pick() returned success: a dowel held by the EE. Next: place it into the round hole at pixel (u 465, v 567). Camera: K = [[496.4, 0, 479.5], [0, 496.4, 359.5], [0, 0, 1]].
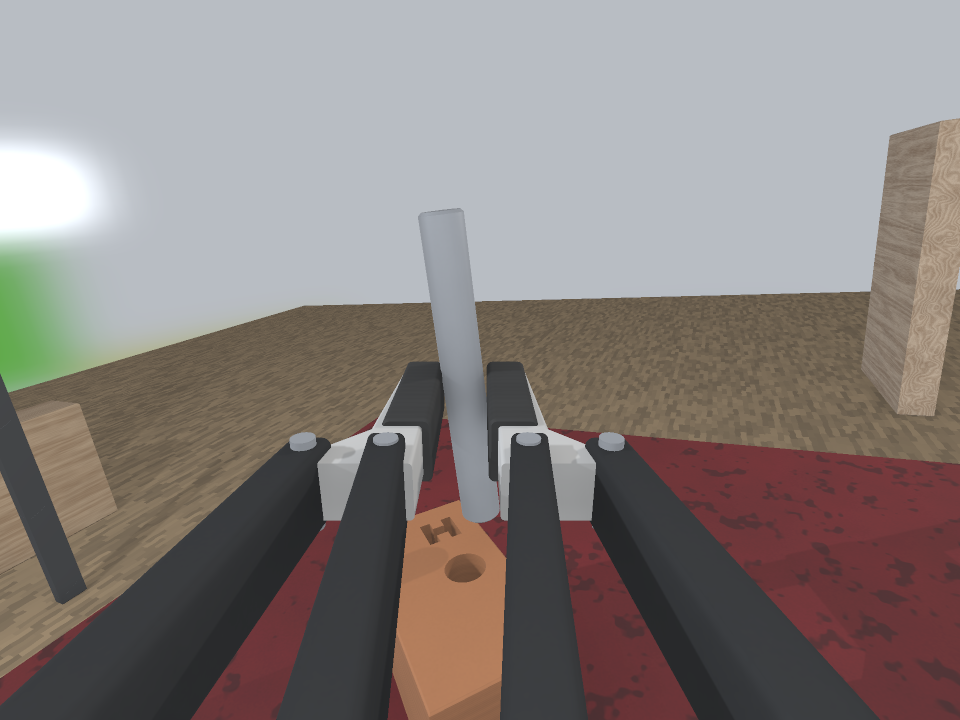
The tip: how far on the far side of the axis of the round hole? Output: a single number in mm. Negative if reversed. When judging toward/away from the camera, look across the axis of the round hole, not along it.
12.0

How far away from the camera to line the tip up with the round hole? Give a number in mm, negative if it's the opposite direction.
-12.0

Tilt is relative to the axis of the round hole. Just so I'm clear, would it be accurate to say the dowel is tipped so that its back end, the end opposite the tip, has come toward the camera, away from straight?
Yes

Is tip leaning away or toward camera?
away

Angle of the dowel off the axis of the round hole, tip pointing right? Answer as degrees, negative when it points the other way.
1

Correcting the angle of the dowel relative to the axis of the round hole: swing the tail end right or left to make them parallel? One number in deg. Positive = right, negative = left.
1
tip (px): (481, 512)
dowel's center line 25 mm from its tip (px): (471, 438)
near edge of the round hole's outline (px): (466, 582)
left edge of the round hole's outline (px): (444, 570)
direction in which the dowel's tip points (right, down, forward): [0.11, 0.94, 0.32]
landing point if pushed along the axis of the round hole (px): (484, 537)
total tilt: 2°
